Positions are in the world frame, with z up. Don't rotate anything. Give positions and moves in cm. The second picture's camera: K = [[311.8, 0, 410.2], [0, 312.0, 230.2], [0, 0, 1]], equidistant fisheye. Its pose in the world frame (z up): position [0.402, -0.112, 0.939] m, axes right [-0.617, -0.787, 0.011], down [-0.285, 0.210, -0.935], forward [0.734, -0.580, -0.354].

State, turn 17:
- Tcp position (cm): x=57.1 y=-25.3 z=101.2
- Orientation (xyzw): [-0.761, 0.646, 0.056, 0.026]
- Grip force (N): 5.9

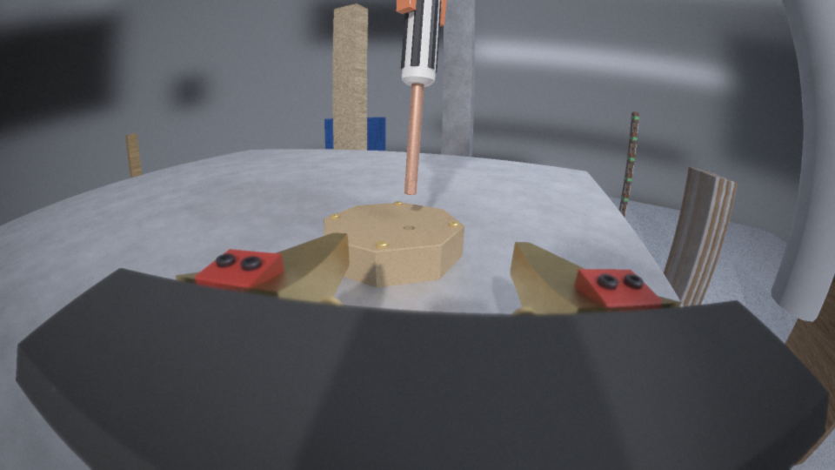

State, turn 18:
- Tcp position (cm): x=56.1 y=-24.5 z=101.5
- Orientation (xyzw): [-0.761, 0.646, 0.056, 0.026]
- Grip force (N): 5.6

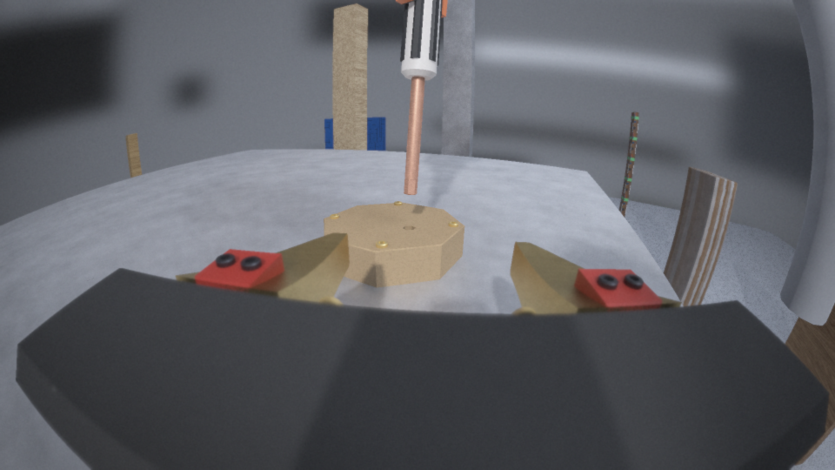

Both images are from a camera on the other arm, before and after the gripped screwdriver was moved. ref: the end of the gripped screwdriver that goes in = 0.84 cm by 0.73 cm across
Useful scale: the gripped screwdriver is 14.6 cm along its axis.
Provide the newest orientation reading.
[-0.761, 0.646, 0.056, 0.026]
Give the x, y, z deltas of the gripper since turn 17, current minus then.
x=-1.0 y=0.8 z=0.3
